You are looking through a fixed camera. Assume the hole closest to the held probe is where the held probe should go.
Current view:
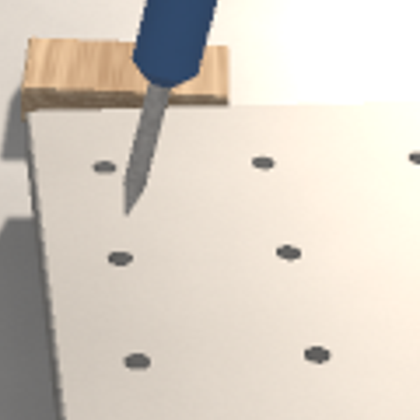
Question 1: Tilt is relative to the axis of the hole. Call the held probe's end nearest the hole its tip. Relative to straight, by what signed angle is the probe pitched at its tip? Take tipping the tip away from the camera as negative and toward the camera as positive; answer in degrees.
+6°
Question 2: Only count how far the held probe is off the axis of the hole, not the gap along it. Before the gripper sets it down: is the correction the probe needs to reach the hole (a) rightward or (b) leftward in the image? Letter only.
a
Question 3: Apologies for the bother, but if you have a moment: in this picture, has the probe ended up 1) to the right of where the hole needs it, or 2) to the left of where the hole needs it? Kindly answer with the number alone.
2
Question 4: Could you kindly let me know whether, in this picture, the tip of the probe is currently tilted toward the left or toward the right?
The tip is tilted toward the left.
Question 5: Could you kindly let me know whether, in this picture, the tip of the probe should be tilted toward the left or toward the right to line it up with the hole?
The tip should be tilted toward the right.
